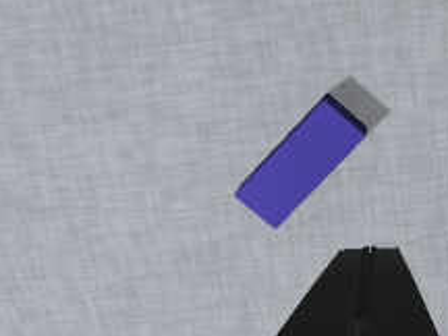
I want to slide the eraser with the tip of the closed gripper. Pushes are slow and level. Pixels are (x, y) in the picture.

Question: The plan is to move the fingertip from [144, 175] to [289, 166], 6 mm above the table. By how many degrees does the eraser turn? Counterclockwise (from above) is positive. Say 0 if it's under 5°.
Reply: 27
